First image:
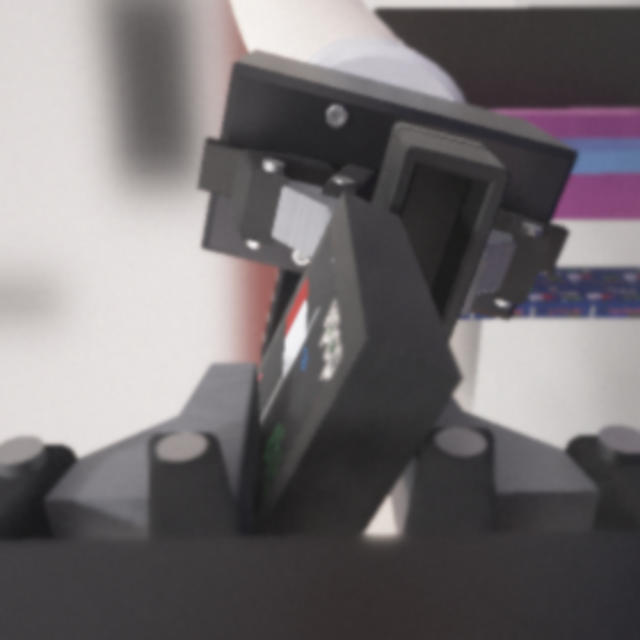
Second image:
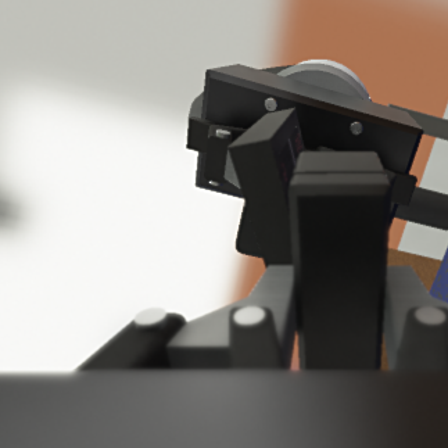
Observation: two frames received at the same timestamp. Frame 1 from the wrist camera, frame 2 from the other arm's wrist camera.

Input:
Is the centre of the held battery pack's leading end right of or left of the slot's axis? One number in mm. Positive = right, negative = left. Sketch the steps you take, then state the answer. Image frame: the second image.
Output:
Leading end at (274, 231), slot at (338, 256)
Gap along the axis ≈ 2.9 mm
Pushed straight in, it lands at (272, 236)
Its miss has a component of 67.6 px left
Scale that way ≈ 4.18 px/mm
Offset = 67.6 / 4.18 = 16.2 mm
=> -16.2
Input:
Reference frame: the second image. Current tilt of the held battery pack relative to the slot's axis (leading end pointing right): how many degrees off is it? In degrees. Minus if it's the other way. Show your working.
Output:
Leading end at (274, 231)
20 mm back along its center line: (284, 203)
If it were straight, that would be at (282, 203)
The difference has a component of 2.4 px right
At about 3.54 px/mm, that's 2.4 / 3.54 = 0.7 mm
Its tail end leans asin(0.7 / 20) = 2° that way, so its leading end points left
=> -2
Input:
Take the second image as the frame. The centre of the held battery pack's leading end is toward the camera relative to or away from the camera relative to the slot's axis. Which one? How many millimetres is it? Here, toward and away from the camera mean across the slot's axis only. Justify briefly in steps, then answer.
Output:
Leading end at (274, 231), slot at (338, 256)
Gap along the axis ≈ 2.9 mm
Pushed straight in, it lands at (272, 236)
Its miss has a component of 11.3 px toward the camera
Scale that way ≈ 3.76 px/mm
Offset = 11.3 / 3.76 = 3.0 mm
=> Toward, 3.0 mm
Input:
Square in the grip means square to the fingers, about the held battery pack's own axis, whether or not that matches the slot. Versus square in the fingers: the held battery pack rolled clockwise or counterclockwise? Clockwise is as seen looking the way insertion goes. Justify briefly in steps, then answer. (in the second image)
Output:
Across its leading end, its midline runs from (254, 234) to (293, 228)
Square in the fingers, that would run from (254, 226) to (293, 236)
So it's rolled about 26° clockwise
=> Clockwise
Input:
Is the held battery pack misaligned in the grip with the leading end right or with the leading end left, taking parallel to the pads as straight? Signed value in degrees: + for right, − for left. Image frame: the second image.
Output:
0
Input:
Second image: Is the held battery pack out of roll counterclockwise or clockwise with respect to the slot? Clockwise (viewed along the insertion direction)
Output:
Clockwise
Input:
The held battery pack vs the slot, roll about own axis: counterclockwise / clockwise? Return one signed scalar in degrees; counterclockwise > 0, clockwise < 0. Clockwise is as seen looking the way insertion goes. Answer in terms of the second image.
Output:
-11
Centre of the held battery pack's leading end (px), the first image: (313, 318)
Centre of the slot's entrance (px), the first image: (411, 304)
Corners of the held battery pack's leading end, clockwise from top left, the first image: (343, 190), (399, 216), (288, 427), (239, 408)
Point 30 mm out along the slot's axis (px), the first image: (433, 395)
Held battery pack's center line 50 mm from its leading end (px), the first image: (314, 524)
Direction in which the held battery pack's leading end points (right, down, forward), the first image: [-0.01, -0.45, 0.89]
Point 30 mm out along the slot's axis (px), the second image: (336, 211)
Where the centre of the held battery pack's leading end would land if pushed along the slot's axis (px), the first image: (314, 311)
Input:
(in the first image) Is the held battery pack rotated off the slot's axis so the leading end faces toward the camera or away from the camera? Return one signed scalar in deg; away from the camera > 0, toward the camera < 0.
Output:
-1
